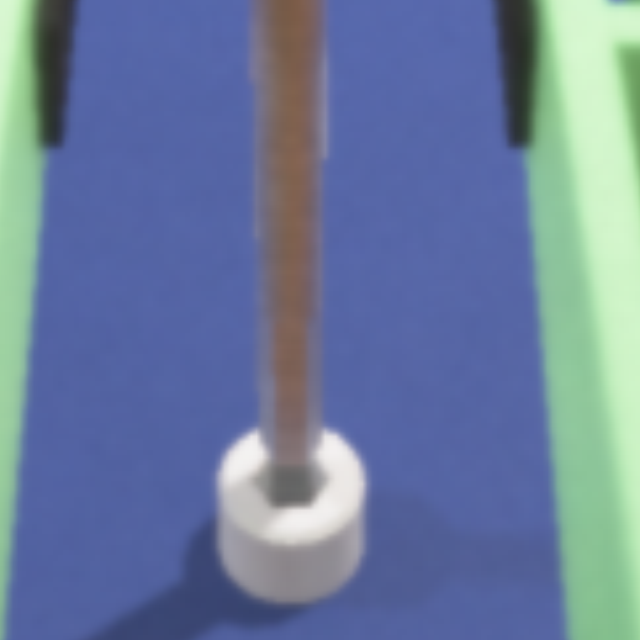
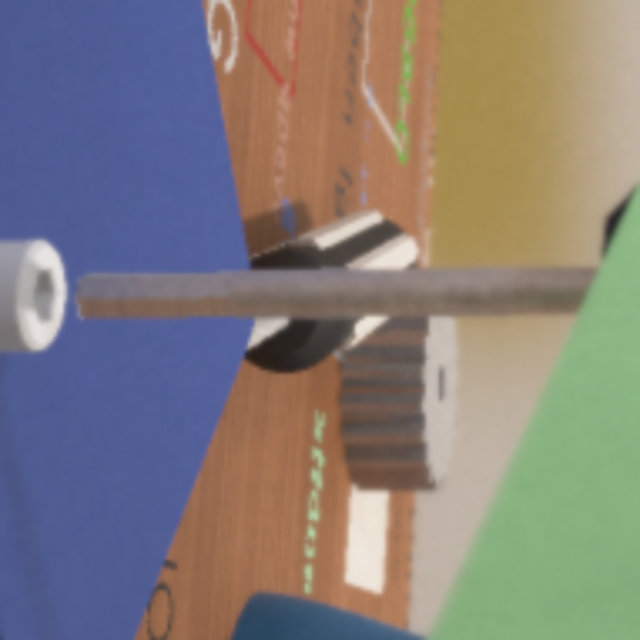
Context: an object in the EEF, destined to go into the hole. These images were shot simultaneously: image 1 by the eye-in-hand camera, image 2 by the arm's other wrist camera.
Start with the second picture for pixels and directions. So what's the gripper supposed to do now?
It's lined up and straight, so guide it straight in.
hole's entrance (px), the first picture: (291, 477)
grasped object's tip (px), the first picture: (291, 444)
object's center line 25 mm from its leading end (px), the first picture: (288, 56)
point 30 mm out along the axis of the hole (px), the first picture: (291, 10)
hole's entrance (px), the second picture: (46, 295)
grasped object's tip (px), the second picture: (83, 296)
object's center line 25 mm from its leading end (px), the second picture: (468, 291)
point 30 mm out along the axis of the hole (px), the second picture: (507, 293)
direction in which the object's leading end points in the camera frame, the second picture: [-1.00, 0.01, 0.01]
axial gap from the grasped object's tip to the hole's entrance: 2.4 mm
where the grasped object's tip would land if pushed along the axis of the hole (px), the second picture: (45, 296)
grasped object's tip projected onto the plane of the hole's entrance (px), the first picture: (291, 478)
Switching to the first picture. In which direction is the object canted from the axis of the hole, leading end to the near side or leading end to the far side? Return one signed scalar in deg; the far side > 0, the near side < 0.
0
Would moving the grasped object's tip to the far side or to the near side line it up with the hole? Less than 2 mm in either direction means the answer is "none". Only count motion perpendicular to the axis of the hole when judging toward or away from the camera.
none
